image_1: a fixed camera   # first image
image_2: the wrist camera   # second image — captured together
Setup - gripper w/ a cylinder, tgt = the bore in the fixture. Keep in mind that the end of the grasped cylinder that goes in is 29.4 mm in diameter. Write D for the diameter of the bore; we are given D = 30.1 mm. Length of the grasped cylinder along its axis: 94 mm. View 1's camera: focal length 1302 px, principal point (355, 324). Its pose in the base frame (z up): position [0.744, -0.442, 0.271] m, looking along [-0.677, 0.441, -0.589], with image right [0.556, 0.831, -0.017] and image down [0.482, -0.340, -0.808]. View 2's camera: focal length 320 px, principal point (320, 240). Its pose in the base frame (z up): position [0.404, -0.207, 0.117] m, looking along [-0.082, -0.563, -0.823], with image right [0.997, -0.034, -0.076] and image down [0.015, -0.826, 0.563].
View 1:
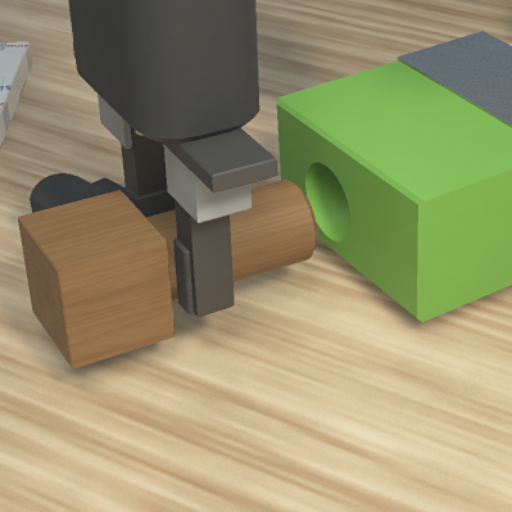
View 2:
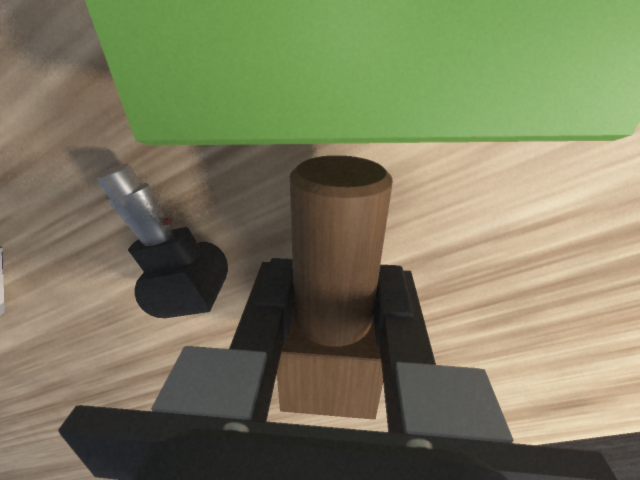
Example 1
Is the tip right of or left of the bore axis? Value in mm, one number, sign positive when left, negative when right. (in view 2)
-5.4
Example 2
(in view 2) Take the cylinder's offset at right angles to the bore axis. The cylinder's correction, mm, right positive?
-5.4 mm
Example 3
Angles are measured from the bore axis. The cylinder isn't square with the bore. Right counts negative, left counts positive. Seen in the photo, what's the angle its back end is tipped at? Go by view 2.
3°
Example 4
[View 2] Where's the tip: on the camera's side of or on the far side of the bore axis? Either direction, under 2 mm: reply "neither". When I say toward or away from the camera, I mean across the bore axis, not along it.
neither
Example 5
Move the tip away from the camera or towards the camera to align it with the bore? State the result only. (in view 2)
Away
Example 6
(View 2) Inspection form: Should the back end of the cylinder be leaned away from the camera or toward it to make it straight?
The back end should be leaned 2° away from the camera.
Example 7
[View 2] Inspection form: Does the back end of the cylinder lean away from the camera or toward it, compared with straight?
The back end leans 2° toward the camera.
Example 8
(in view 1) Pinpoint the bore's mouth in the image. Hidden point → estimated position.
(327, 202)
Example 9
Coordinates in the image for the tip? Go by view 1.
(299, 218)
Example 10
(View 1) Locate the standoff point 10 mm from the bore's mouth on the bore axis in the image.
(304, 210)
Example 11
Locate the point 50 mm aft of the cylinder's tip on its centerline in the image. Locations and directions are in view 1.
(170, 256)
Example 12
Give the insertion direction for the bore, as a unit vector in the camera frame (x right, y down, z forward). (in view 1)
[0.83, -0.34, 0.44]
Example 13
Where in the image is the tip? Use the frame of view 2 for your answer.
(341, 169)
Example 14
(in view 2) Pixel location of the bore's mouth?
(320, 112)
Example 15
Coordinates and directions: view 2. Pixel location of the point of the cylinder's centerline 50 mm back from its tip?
(333, 299)
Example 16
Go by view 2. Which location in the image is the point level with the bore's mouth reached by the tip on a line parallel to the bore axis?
(341, 113)
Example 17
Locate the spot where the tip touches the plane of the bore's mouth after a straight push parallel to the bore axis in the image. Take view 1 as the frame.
(335, 205)
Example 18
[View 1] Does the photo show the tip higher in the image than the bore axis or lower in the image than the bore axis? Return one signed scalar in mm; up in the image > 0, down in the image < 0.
-2.1
